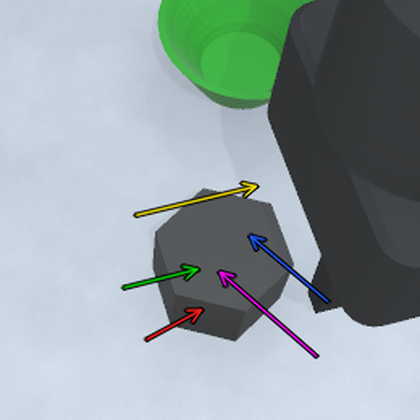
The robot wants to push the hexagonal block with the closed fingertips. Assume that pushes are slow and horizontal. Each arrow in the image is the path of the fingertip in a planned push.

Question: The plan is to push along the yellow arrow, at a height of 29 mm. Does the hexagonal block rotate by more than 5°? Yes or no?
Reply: Yes
